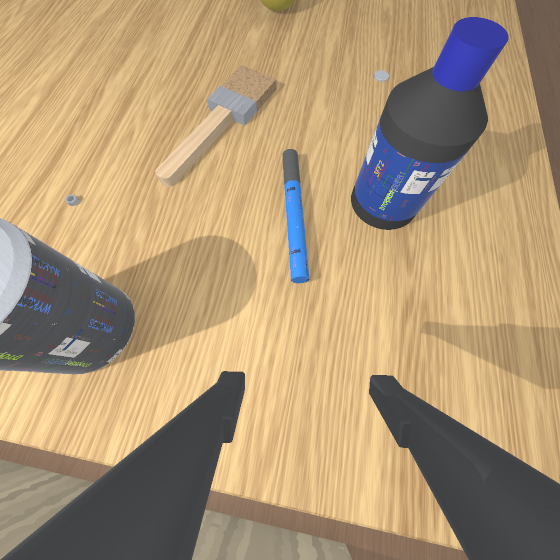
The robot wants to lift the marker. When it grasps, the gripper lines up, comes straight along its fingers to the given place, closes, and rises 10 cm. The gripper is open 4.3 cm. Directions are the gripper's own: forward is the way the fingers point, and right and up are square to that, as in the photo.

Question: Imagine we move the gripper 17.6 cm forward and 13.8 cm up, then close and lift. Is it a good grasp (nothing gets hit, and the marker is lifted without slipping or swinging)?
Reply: No.

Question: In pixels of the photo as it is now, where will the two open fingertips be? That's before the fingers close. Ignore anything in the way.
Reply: (271, 139) and (318, 141)

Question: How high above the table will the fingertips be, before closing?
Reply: 4.0 cm
